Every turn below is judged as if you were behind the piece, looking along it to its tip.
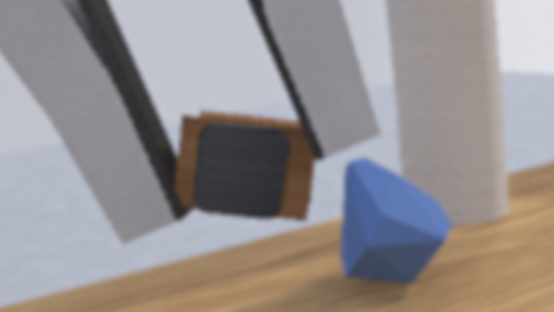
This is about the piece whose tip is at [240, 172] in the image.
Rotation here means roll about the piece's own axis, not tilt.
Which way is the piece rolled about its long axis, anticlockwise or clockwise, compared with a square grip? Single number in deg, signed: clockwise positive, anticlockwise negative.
-29
